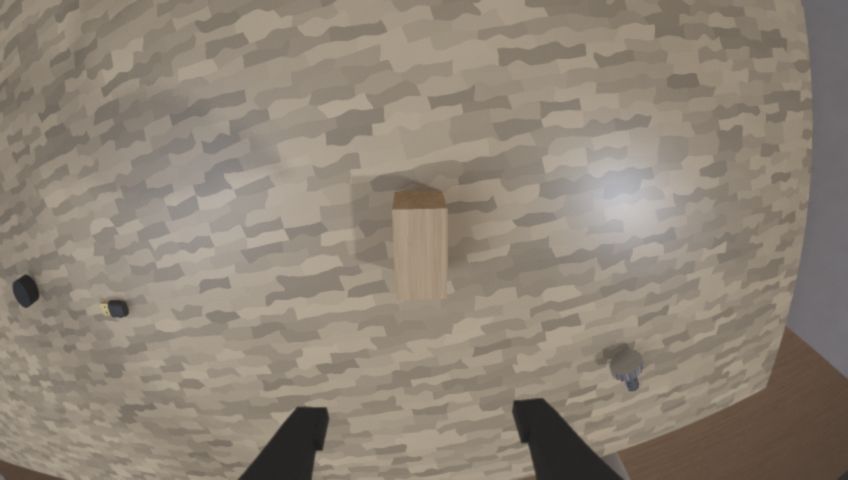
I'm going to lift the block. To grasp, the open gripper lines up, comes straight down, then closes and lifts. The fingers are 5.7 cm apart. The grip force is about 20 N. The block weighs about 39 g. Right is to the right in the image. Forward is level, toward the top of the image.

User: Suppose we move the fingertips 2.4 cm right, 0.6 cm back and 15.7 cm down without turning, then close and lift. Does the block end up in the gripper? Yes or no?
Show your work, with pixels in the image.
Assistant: Open fingertips: (406, 244) and (493, 241)
Their height above the table: 0.1 cm
Way in: a finger hits the block at (405, 272).
Answer: No
